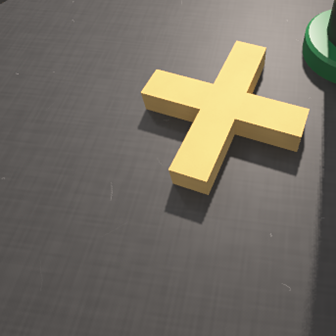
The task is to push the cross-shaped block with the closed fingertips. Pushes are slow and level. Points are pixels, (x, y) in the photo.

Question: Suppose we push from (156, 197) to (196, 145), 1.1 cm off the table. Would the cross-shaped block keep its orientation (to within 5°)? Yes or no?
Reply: Yes
